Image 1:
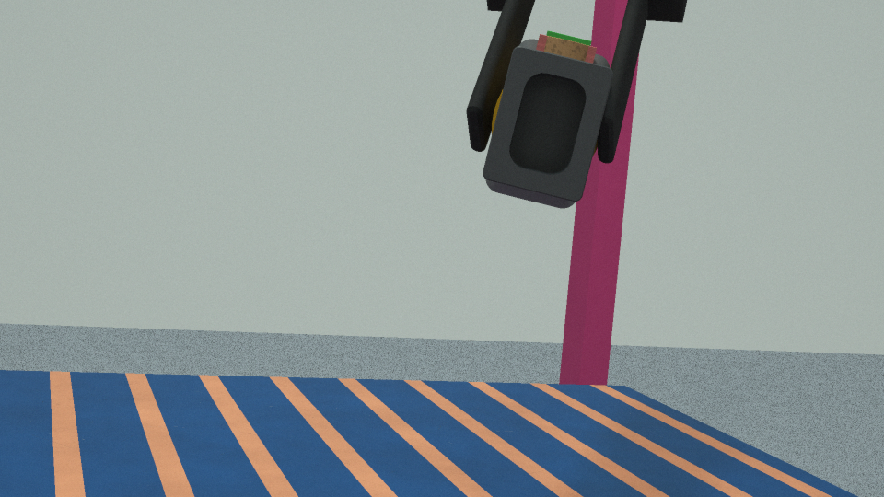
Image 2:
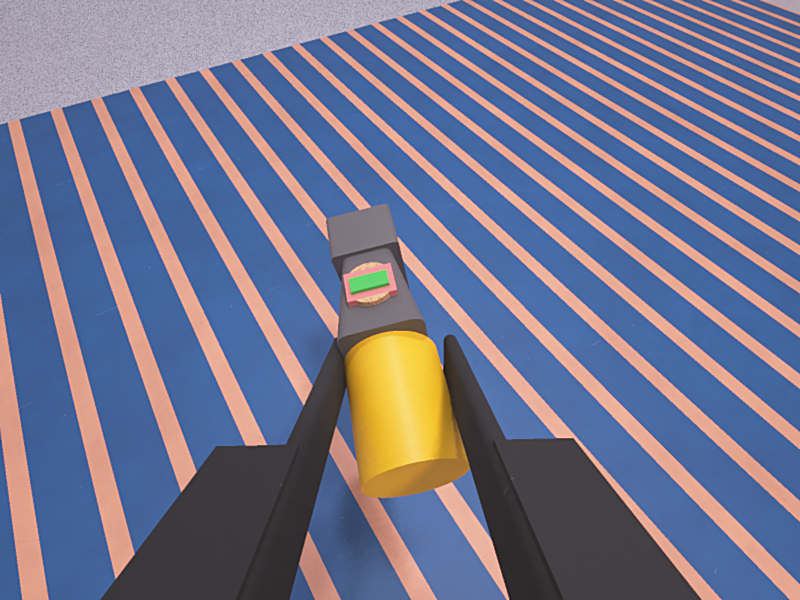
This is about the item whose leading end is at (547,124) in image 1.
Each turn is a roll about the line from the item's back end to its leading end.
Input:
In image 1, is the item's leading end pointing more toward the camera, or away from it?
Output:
toward
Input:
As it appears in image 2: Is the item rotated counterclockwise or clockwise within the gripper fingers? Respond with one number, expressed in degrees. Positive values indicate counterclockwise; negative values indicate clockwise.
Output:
9
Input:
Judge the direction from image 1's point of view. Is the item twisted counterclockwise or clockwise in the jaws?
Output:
clockwise
